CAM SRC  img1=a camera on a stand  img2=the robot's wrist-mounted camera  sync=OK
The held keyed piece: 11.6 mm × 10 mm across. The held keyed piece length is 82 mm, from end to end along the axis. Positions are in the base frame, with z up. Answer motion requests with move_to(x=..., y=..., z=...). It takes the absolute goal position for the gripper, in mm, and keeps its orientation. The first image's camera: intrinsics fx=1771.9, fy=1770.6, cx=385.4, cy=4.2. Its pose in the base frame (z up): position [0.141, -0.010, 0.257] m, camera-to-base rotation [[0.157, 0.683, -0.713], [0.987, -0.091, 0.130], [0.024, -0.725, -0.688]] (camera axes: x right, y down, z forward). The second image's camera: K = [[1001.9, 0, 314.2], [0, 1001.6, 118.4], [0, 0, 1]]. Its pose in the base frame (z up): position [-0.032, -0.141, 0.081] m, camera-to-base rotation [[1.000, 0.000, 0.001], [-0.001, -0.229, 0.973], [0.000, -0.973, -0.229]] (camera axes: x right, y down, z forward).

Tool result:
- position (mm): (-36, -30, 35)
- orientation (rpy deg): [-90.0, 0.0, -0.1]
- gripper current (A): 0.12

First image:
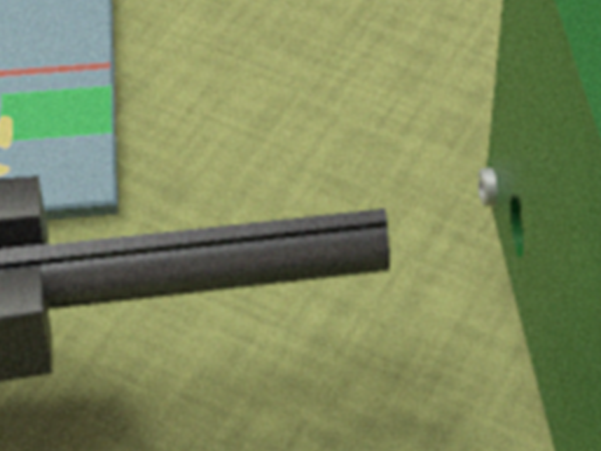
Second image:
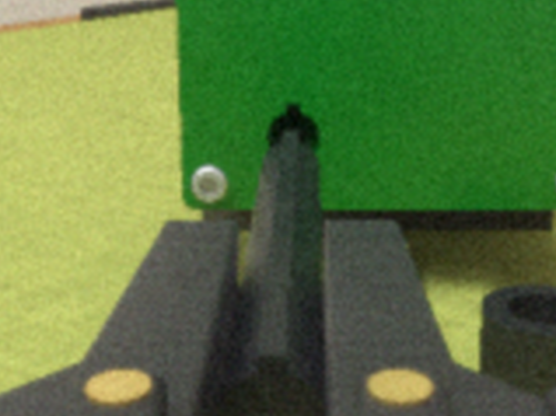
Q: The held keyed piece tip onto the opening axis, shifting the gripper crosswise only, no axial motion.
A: move_to(x=-36, y=-30, z=35)
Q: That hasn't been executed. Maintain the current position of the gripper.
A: move_to(x=-36, y=-30, z=35)
